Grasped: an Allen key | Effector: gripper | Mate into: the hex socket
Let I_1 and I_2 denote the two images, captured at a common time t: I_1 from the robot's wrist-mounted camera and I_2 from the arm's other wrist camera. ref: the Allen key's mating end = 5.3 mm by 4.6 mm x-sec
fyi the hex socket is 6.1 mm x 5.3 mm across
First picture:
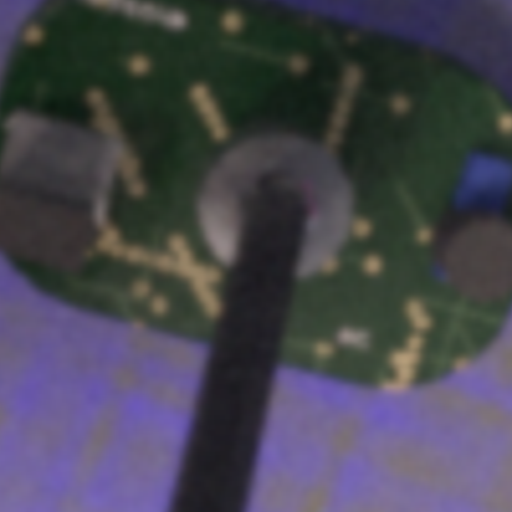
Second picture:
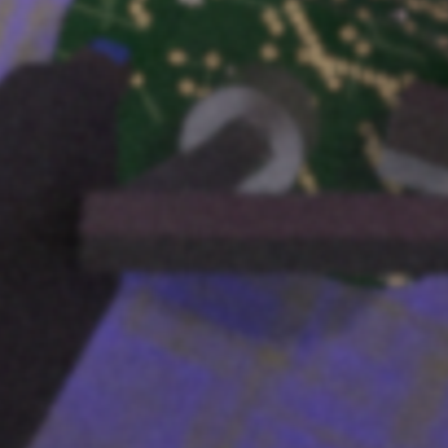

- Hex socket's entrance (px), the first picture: (277, 208)
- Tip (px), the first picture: (277, 209)
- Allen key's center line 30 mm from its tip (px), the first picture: (229, 417)
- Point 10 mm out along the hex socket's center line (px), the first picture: (289, 234)
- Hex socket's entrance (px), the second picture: (241, 147)
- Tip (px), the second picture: (239, 152)
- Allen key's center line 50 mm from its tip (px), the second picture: (187, 189)
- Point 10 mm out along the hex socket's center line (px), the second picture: (211, 185)
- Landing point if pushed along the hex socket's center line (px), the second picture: (242, 148)
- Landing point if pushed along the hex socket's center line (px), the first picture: (276, 207)

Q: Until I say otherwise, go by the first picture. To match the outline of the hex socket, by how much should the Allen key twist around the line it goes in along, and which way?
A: Clockwise, 16°.

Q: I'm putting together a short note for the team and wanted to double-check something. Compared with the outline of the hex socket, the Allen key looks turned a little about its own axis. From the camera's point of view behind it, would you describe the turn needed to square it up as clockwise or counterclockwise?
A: Clockwise

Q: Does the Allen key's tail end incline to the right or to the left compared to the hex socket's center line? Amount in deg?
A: Left, 11°

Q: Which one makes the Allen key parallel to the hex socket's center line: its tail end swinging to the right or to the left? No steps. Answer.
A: Right

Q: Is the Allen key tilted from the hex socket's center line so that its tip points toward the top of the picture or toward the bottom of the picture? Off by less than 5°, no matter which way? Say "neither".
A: Up

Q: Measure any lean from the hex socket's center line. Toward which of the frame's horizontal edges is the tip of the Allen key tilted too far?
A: Toward the top edge

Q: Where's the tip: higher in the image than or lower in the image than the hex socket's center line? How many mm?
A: 0 mm
